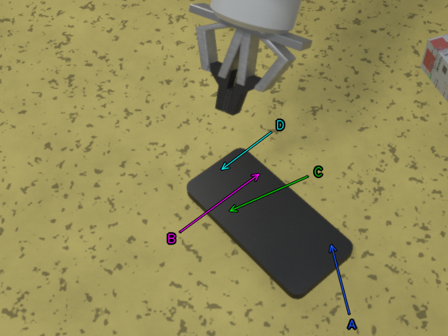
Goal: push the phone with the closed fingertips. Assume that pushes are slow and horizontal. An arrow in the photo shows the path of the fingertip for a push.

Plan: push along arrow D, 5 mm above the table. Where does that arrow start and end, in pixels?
From (271, 132) to (222, 169)

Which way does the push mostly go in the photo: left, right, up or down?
left

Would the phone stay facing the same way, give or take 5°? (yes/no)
no
